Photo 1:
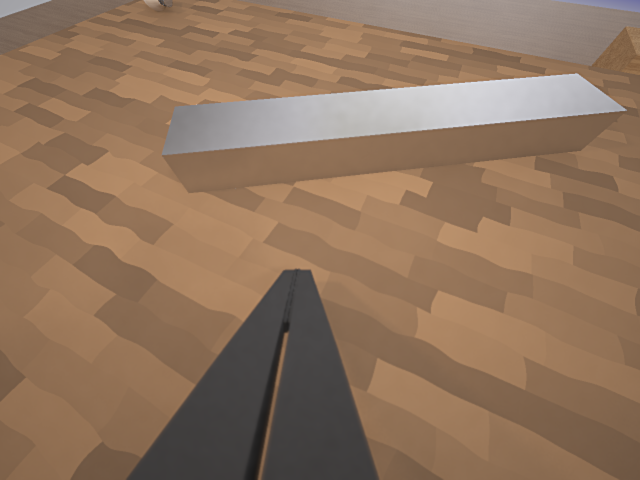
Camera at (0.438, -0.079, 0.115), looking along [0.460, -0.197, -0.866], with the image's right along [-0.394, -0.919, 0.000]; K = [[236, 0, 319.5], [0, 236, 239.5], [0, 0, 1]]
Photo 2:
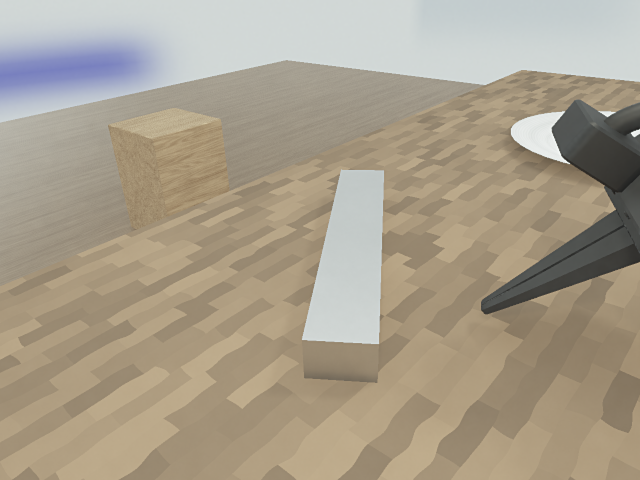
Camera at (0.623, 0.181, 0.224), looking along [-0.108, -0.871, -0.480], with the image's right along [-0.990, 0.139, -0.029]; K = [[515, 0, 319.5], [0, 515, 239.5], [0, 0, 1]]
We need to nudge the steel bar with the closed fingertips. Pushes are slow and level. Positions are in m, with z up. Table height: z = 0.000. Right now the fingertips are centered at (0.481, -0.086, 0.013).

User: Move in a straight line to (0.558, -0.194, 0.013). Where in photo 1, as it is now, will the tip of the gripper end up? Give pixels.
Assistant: (404, 121)

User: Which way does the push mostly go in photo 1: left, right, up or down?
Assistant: up

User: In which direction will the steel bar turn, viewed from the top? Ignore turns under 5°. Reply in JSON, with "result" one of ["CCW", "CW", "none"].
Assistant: {"result": "none"}

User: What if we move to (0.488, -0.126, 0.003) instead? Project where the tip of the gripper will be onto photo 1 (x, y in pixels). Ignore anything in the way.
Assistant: (363, 240)
